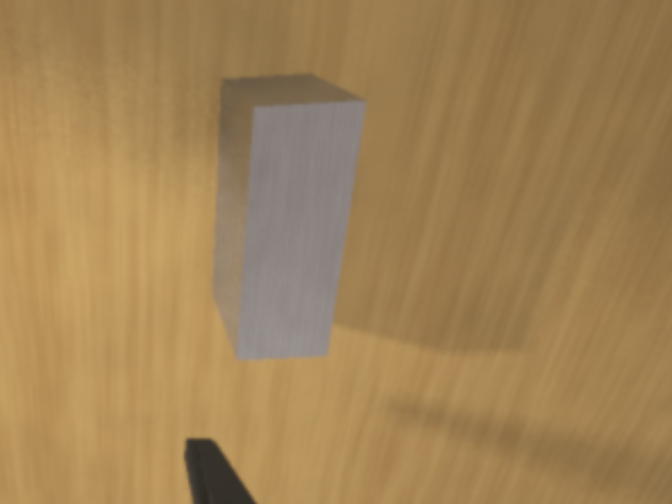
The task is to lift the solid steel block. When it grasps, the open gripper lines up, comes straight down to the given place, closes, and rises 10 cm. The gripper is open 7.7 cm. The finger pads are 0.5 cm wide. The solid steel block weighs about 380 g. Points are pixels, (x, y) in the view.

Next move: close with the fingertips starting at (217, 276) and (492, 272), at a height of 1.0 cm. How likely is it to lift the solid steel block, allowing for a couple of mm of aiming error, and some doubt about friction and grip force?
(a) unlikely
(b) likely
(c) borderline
c
